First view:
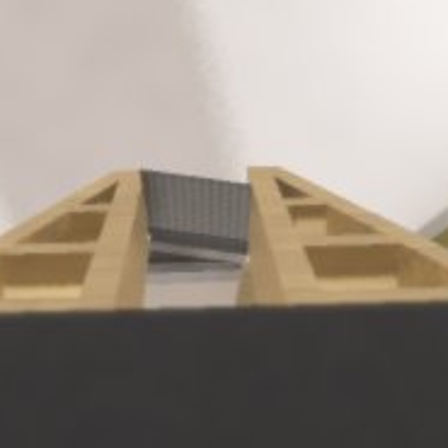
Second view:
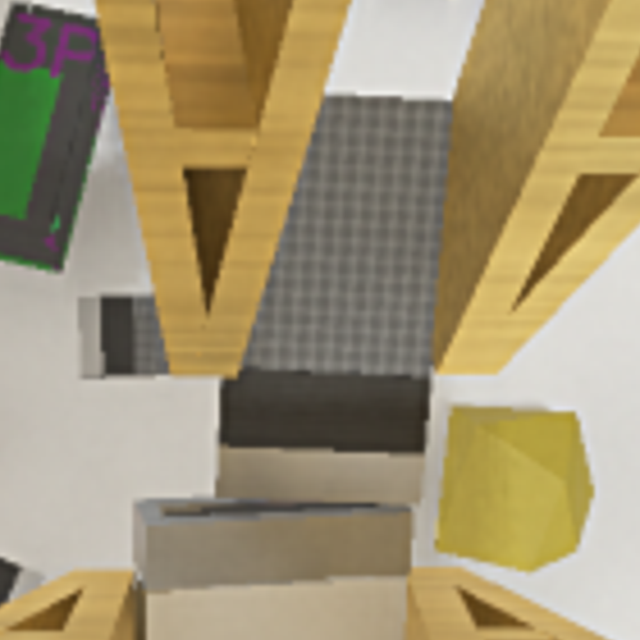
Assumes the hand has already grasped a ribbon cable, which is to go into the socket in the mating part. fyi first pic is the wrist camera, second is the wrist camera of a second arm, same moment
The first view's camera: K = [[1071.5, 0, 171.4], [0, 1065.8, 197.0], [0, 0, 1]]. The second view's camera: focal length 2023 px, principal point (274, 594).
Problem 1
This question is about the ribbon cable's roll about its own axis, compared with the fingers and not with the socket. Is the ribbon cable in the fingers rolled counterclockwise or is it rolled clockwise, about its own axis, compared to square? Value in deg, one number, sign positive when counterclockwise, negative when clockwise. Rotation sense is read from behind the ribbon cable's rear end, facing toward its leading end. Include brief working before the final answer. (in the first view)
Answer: Across its leading end, its midline runs from (151, 247) to (247, 261)
Square in the fingers, that would run from (150, 255) to (247, 252)
So it's rolled about 11° clockwise
So: -11

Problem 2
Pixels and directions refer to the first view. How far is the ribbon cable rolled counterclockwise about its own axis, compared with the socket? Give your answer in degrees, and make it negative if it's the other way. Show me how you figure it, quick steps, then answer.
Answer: Across its leading end, its midline runs from (151, 247) to (247, 261)
Matched to the socket, that would run from (150, 255) to (247, 252)
So it's rolled about 11° clockwise
So: -11
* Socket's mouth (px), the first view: (177, 255)
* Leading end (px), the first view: (198, 254)
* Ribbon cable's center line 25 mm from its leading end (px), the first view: (197, 192)
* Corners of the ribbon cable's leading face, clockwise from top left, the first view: (151, 244), (247, 258), (246, 264), (150, 250)
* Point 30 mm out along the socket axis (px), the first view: (165, 177)
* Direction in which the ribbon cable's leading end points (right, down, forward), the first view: [0.03, 0.39, 0.92]
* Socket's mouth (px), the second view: (273, 506)
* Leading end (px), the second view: (318, 499)
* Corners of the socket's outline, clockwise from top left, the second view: (161, 506), (377, 496), (384, 505), (165, 516)
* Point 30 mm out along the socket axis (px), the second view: (284, 98)
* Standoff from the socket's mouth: 0.4 mm
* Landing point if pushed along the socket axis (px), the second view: (317, 504)
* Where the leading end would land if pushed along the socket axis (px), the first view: (198, 255)
